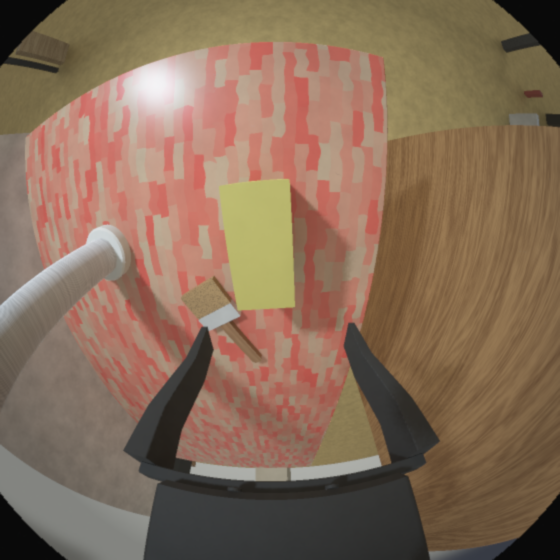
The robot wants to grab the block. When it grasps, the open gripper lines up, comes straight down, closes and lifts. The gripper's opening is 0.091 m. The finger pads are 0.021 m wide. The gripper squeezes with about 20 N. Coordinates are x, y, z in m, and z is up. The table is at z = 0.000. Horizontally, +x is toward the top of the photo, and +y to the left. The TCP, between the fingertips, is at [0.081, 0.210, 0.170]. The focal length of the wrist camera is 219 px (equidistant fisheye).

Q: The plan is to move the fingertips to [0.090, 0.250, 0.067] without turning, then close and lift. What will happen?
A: A finger hits the block on the way in.

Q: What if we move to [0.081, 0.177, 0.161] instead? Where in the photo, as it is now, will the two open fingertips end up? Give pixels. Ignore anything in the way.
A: [260, 330] and [383, 323]

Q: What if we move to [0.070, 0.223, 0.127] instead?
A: [211, 315] and [316, 313]
